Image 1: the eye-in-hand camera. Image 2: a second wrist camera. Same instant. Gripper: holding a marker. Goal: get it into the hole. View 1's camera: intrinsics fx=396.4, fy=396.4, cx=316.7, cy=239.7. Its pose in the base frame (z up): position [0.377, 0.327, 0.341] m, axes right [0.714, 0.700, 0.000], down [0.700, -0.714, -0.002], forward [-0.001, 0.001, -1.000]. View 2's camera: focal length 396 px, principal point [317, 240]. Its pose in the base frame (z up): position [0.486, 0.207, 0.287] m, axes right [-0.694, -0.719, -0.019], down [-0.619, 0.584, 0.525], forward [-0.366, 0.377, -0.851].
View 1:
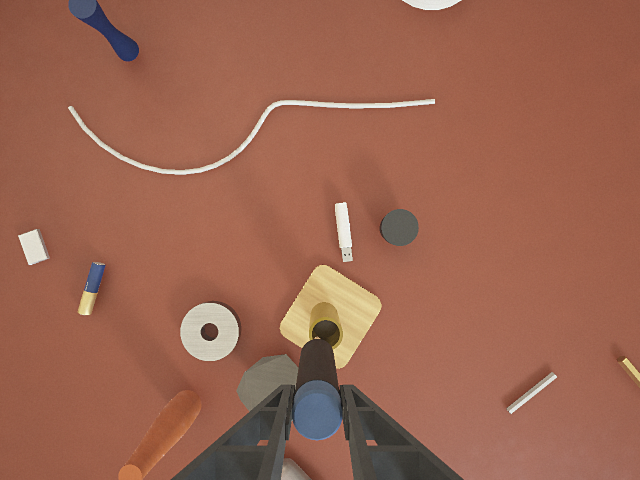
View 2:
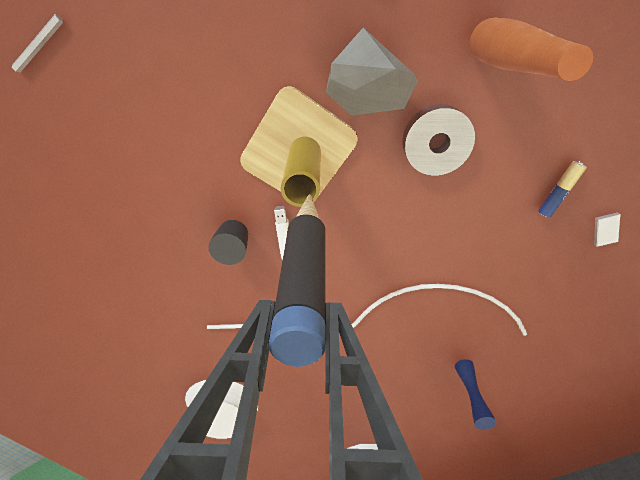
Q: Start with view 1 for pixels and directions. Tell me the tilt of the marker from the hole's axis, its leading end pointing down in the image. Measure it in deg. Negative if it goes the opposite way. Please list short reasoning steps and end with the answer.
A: Leading end at [317, 337]
50 mm back along its center line: [317, 361]
If it were straight, that would be at [317, 361]
The difference has a component of 0.0 px up in the image
At about 1.89 px/mm, that's 0.0 / 1.89 = 0.0 mm
Its tail end leans asin(0.0 / 50) = 0° that way
Final answer: 0
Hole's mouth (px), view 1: [325, 334]
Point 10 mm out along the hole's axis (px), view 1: [326, 337]
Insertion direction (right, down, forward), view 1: [0.00, 0.00, 1.00]
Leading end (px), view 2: [309, 196]
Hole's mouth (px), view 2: [300, 189]
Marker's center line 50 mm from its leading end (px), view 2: [305, 242]
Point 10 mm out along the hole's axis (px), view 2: [299, 196]
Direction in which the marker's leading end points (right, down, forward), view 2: [0.02, -0.53, 0.85]
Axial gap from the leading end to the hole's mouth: 9.4 mm
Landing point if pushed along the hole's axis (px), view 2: [310, 189]
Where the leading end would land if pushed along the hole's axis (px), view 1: [317, 334]
